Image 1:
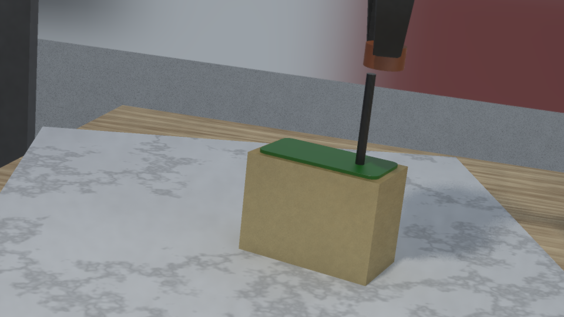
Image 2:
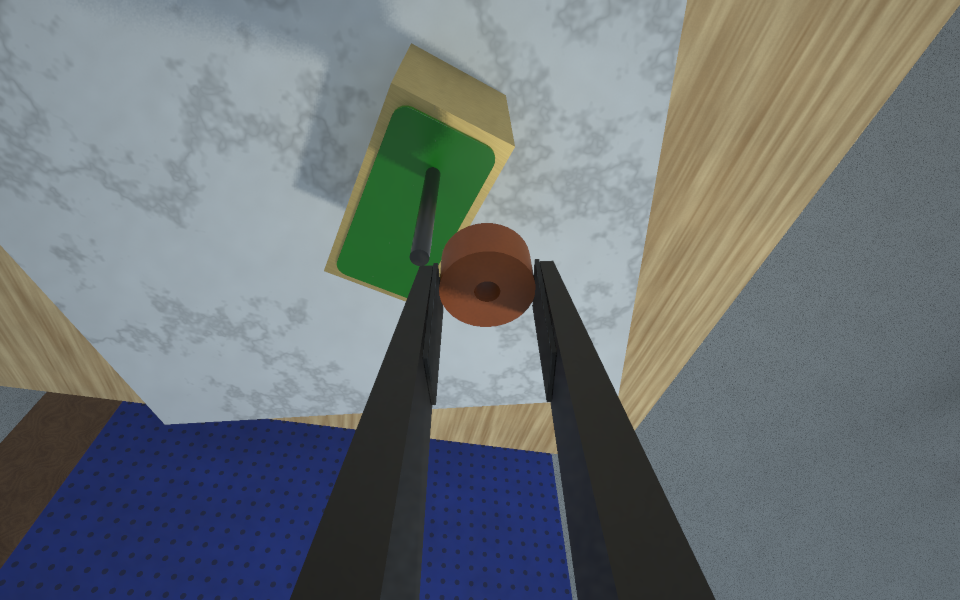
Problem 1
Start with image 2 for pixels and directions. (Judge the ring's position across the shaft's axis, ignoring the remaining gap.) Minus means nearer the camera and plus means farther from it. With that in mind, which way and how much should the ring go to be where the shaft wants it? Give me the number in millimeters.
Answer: +6.8 mm
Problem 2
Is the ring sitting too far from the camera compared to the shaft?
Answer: No
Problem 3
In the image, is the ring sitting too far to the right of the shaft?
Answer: Yes
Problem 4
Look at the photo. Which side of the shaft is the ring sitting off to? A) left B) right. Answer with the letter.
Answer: B
